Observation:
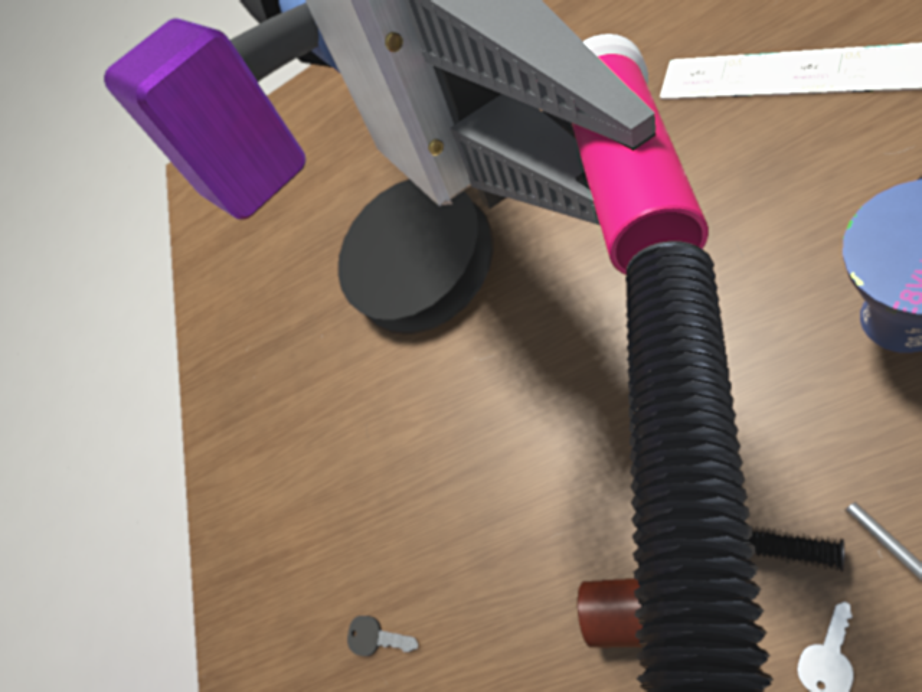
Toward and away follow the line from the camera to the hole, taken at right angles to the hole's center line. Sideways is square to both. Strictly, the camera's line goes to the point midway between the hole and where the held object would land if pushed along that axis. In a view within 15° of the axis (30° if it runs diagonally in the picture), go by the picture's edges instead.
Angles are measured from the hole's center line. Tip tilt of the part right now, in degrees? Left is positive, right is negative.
-10°
